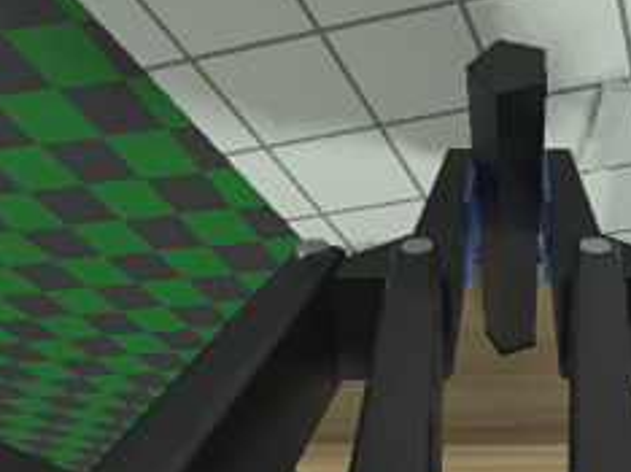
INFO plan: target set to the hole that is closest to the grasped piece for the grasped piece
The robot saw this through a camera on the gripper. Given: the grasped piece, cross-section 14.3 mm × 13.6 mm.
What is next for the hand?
It's lined up and straight, so push it straight in.
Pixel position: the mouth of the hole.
[511, 328]
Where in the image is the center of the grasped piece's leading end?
[512, 326]
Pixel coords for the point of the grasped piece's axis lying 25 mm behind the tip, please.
[511, 280]
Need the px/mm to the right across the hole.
3.6
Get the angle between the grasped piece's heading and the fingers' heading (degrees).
60°
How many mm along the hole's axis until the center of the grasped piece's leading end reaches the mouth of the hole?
1.4 mm
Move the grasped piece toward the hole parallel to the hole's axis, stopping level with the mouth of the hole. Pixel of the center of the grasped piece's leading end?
[512, 328]
